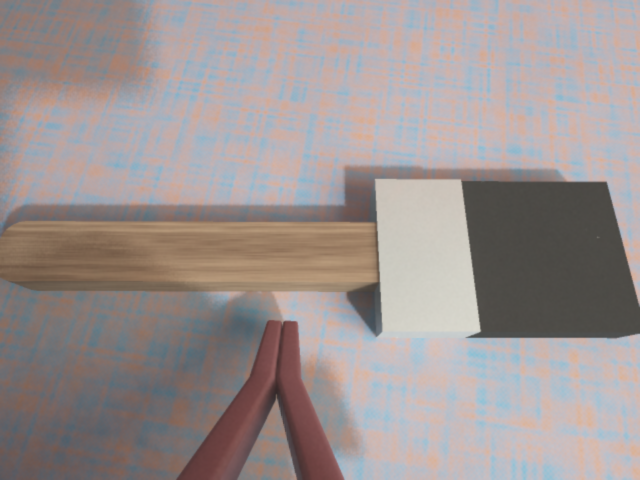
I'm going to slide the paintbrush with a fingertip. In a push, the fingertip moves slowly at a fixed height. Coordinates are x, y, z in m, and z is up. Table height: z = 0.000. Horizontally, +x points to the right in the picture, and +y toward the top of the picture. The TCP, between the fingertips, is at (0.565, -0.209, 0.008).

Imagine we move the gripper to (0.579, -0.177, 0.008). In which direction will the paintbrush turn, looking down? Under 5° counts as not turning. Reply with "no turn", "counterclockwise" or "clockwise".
clockwise

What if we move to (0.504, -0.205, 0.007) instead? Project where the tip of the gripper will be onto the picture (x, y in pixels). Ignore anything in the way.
(67, 318)
